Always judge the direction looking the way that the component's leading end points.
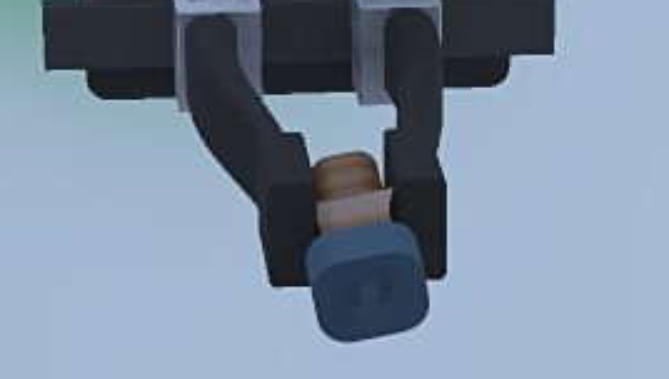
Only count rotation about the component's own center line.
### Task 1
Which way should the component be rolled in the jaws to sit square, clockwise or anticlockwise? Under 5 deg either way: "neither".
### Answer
anticlockwise

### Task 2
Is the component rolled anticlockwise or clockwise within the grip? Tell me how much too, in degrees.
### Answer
clockwise, 10 deg
